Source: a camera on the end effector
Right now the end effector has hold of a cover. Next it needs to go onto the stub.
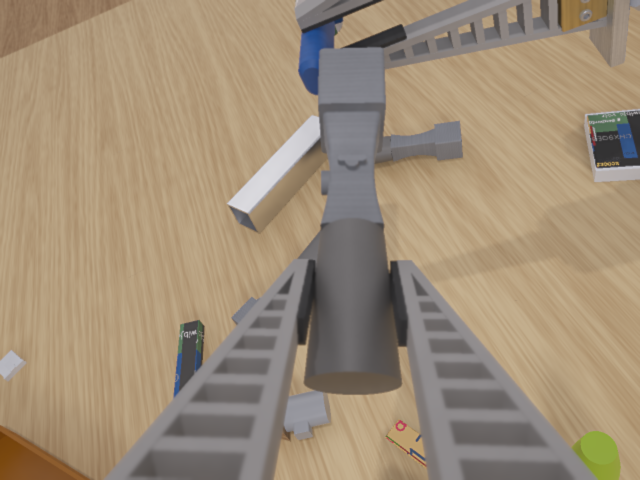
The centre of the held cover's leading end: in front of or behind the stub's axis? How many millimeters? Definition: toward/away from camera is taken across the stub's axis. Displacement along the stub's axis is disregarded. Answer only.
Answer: In front, 4.7 mm

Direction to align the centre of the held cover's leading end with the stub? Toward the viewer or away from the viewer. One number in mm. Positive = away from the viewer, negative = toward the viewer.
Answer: 4.7

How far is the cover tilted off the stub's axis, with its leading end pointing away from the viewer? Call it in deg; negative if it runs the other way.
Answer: -9

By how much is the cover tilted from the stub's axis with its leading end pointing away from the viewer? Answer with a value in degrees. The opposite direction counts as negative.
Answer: -9

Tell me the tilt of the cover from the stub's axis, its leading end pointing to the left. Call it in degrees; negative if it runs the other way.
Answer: 1

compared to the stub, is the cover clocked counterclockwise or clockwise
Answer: clockwise

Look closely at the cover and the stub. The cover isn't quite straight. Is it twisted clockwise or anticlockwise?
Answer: clockwise

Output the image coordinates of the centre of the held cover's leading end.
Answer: (351, 76)

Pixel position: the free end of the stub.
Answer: (315, 81)

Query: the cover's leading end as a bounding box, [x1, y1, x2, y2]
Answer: [319, 46, 384, 102]

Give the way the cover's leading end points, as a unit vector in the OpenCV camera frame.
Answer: [0.02, -0.91, 0.42]

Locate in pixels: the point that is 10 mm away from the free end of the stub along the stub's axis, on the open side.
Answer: (314, 100)

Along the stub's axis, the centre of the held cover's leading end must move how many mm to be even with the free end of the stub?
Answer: 2.4 mm

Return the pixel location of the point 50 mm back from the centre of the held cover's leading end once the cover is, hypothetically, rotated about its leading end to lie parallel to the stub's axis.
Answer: (351, 185)

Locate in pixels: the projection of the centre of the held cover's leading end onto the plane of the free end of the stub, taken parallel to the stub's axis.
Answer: (351, 72)

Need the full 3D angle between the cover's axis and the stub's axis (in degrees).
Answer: 9 degrees
